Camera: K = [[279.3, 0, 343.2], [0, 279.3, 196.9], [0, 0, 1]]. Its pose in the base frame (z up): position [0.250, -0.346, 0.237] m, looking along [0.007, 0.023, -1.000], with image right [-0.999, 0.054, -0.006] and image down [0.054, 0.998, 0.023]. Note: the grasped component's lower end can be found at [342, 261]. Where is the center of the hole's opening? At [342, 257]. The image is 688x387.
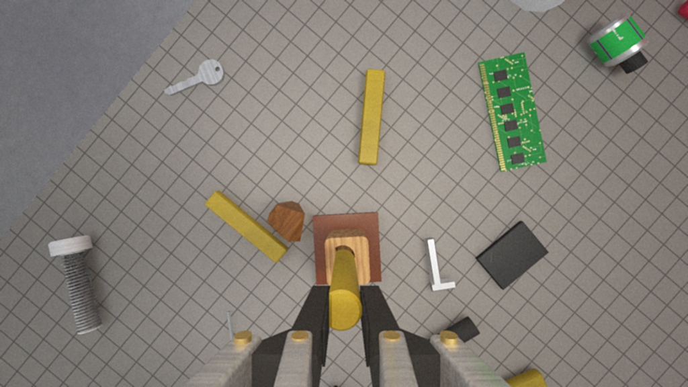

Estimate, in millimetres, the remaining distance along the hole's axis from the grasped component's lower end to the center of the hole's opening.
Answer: Can't tell exactly when looking along the axis: about 0 to 15 mm. A side view would settle it.
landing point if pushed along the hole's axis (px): [343, 258]
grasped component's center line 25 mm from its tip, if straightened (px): [342, 272]
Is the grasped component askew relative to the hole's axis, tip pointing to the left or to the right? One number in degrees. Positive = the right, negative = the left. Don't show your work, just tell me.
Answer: 0
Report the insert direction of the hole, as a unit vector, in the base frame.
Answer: [0.00, 0.00, -1.00]
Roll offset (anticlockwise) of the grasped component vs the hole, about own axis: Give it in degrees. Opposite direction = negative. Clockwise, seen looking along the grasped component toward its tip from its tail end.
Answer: -3
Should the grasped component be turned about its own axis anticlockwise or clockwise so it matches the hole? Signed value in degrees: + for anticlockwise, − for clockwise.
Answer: 3
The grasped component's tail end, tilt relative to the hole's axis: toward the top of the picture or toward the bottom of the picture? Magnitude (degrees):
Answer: 0°
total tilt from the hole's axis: 0°
